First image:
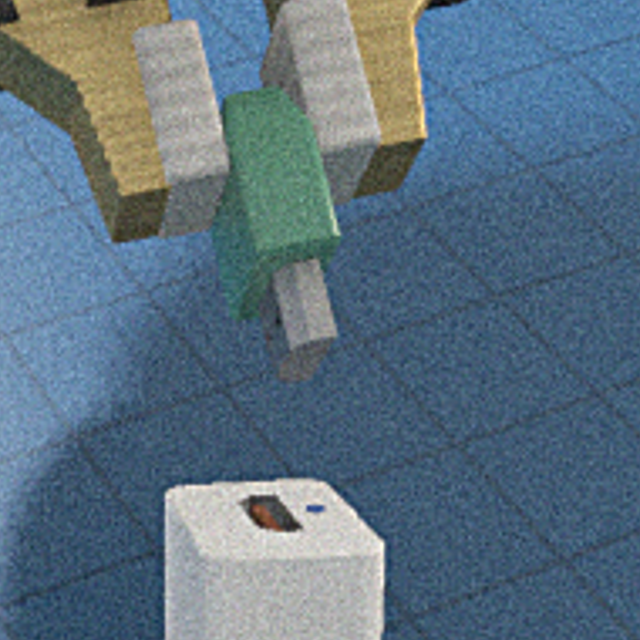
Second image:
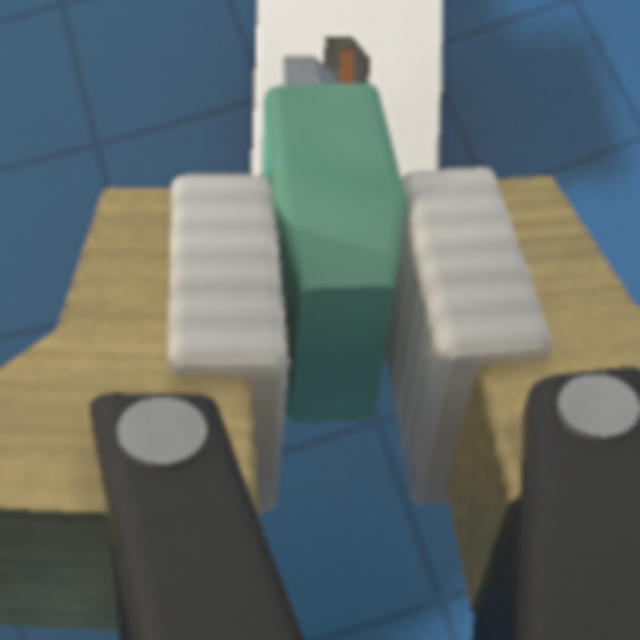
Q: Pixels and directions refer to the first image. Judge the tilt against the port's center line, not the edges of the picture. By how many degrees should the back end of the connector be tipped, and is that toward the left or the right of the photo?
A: 14.1°, toward the right.
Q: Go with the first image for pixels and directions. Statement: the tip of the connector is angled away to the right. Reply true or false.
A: true
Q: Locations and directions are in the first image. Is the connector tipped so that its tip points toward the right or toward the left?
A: Its tip points toward the right.
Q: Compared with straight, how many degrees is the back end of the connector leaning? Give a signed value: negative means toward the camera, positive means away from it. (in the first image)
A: +28.5°
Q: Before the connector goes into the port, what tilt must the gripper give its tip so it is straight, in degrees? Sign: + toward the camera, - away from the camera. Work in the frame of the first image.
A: -28.5°
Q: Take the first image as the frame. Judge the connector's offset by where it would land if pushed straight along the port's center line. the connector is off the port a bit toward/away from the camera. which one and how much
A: away, 1.0 mm
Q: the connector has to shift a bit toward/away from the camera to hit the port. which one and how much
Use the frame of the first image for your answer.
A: toward, 1.0 mm
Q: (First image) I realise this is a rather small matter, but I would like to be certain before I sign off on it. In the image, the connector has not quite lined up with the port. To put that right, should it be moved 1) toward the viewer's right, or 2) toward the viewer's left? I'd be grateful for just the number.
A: 2
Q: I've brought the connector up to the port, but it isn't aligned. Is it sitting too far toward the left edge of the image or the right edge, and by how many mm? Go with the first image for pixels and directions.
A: The right edge, 3.4 mm
